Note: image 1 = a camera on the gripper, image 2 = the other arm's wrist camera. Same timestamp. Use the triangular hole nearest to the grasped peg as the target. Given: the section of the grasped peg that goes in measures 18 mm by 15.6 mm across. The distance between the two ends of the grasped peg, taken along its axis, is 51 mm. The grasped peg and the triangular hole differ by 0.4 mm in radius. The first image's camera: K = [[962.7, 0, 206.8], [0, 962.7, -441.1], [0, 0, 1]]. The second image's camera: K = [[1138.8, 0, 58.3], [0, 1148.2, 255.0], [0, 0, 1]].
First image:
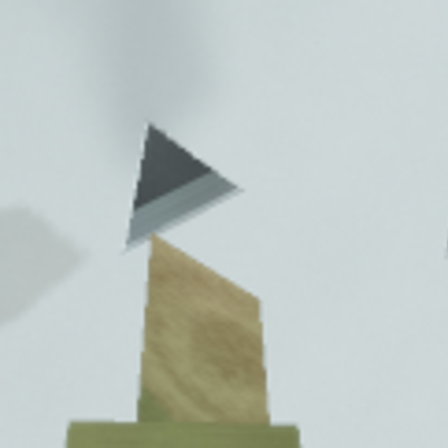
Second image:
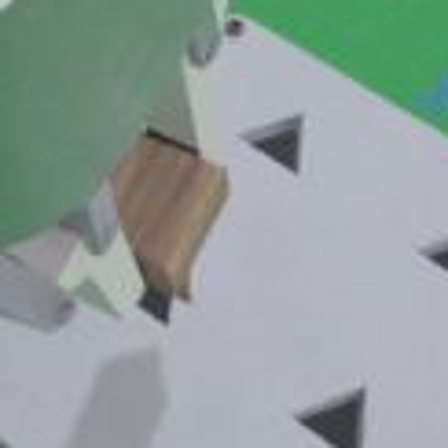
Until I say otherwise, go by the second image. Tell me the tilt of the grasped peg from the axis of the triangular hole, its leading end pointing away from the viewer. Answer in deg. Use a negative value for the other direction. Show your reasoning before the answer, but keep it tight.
Leading end at [168, 271]
50 mm back along its center line: [142, 195]
If it were straight, that would be at [182, 154]
The difference has a component of 40.9 px toward the viewer
At about 4.33 px/mm, that's 40.9 / 4.33 = 9.4 mm
Its tail end leans asin(9.4 / 50) = 11° that way, so its leading end points away from the viewer
Answer: 11
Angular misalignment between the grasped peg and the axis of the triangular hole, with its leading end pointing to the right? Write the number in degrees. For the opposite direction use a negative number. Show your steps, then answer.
Leading end at [168, 271]
50 mm back along its center line: [142, 195]
If it were straight, that would be at [182, 154]
The difference has a component of 35.1 px to the left
At about 5.09 px/mm, that's 35.1 / 5.09 = 6.9 mm
Its tail end leans asin(6.9 / 50) = 8° that way, so its leading end points to the right
Answer: 8
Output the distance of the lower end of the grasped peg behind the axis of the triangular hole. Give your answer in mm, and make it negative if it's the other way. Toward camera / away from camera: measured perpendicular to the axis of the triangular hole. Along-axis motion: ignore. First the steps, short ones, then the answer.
The second image: leading end at [168, 271], triangular hole at [149, 287]
The first image: leading end at [186, 291], triangular hole at [172, 187]
Let g be the gap along the axis, d the offset away from the second image's camera, and s the offset to the right in the second image
s ≈ 4.2 mm
In the second image it looks 4.3 mm out along the axis: 0.45 g + 0.89 d - 0.01 s = 4.3
In the first image it looks 12.4 mm out along the axis: 0.6 g - 0.08 d + 0.8 s = 12.4
Solving: g = 14.7 mm, d = -2.6 mm
Answer: -2.6
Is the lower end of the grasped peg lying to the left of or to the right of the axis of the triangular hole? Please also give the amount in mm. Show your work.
Leading end at [168, 271], triangular hole at [149, 287]
Gap along the axis ≈ 14.9 mm
Pushed straight in, it lands at [165, 299]
Its miss has a component of 16.8 px to the right
Scale that way ≈ 4.03 px/mm
Offset = 16.8 / 4.03 = 4.2 mm
Answer: 4.2 mm right
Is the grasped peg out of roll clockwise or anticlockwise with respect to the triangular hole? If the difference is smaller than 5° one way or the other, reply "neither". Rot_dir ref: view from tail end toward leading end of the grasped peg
Anticlockwise
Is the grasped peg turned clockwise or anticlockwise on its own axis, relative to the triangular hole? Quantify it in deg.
9° anticlockwise
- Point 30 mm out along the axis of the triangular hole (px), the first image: [218, 345]
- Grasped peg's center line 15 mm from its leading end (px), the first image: [184, 378]
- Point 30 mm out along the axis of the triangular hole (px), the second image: [154, 228]
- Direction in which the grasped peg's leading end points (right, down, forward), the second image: [0.19, 0.31, 0.93]
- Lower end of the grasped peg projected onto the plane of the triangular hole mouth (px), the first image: [166, 218]
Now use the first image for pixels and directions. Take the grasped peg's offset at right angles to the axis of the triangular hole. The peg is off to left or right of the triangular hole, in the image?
Left
